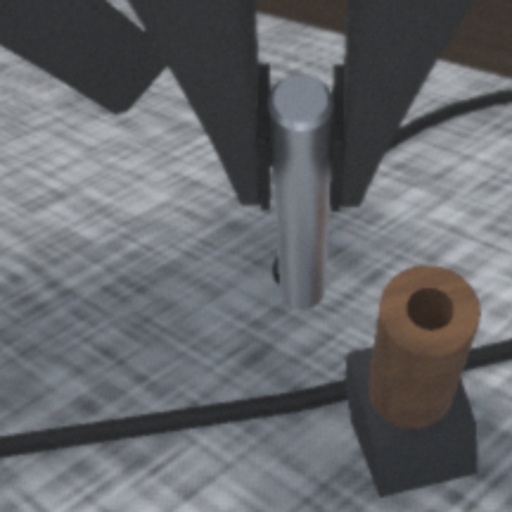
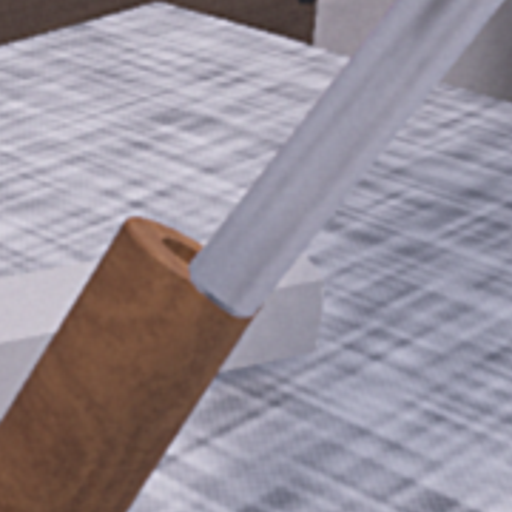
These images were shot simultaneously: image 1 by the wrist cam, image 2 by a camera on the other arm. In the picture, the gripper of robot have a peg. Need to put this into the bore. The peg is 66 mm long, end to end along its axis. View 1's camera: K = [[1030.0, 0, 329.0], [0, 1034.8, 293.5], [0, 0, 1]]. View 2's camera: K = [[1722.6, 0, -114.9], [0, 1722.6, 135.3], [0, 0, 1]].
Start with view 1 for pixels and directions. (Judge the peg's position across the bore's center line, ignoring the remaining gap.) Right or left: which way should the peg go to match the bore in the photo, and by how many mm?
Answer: Right, 24.6 mm

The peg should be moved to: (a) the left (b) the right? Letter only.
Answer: b

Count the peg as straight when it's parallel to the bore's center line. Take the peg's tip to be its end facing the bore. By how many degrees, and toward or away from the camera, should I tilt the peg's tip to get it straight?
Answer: 5 degrees, toward the camera.

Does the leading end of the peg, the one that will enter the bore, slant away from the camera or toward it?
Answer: away
